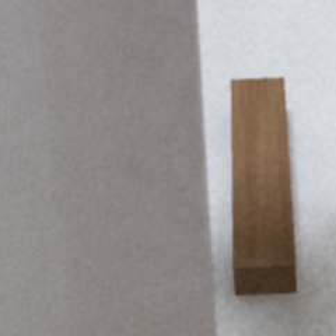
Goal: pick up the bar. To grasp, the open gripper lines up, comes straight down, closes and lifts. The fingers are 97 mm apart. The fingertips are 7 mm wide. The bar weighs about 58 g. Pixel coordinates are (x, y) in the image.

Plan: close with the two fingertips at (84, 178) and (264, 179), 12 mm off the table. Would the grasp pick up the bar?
No.
